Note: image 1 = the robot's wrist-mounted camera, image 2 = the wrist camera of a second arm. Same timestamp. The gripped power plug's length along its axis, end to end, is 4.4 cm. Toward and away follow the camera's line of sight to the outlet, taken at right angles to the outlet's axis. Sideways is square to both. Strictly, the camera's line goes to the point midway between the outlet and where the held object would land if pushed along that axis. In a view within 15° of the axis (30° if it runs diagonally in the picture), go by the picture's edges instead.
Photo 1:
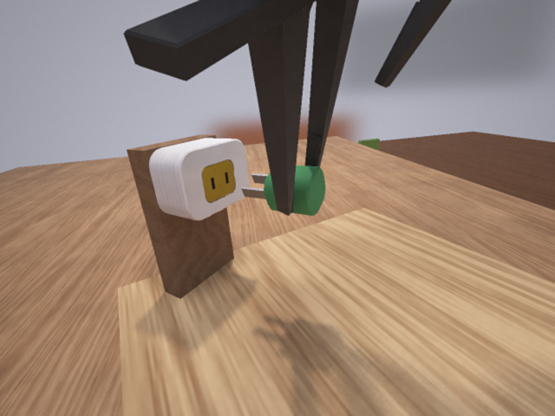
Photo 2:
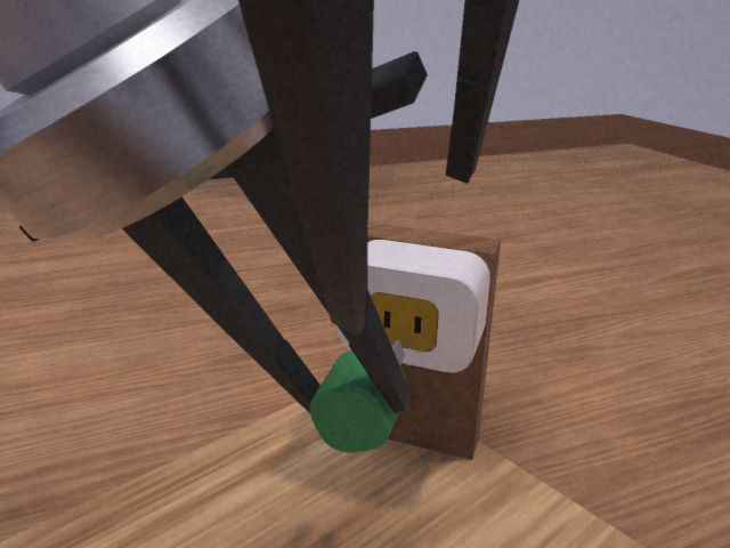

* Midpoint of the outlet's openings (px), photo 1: x=220, y=180
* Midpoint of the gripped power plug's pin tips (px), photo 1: x=248, y=184
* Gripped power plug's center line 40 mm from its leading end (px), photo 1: x=311, y=190
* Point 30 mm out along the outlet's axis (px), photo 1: x=258, y=185
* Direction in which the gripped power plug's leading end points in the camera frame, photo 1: [-0.88, -0.12, 0.46]
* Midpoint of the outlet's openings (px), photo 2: x=402, y=322
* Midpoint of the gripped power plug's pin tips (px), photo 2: x=384, y=350
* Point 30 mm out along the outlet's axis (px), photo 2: x=377, y=360
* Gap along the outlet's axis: 22.3 mm
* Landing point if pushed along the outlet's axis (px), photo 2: x=402, y=323
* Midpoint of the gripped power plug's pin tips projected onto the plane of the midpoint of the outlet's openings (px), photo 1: x=220, y=181

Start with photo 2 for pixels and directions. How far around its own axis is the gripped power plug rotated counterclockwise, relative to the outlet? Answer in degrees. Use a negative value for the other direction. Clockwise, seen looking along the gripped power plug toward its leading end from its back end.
22

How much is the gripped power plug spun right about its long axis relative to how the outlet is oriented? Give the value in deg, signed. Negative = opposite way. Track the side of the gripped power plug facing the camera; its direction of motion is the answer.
-22

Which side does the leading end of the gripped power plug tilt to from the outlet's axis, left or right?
Left

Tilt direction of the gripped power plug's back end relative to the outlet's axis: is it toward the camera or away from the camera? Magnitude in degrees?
Toward, 2°
